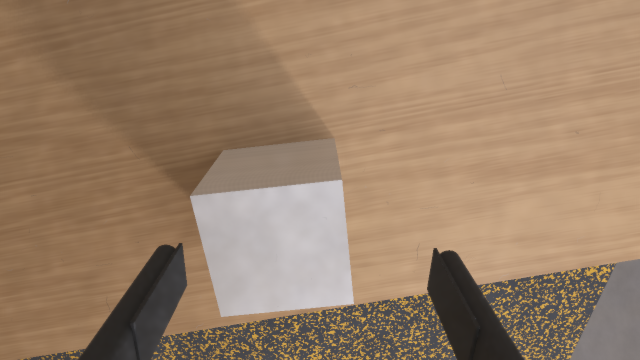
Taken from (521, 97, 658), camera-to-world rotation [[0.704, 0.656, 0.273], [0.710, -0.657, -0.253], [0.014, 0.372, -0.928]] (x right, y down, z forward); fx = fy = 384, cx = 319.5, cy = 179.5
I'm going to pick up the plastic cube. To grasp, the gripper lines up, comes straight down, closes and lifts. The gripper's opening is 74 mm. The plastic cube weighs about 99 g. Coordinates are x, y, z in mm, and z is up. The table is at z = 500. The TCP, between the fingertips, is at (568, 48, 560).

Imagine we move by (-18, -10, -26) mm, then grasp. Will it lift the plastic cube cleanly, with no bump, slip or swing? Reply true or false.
true

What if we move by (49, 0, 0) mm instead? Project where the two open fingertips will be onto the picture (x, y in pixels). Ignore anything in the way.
(301, 351) and (519, 353)

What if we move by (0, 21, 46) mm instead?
(179, 340) and (592, 346)

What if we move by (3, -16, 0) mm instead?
(161, 301) and (397, 305)
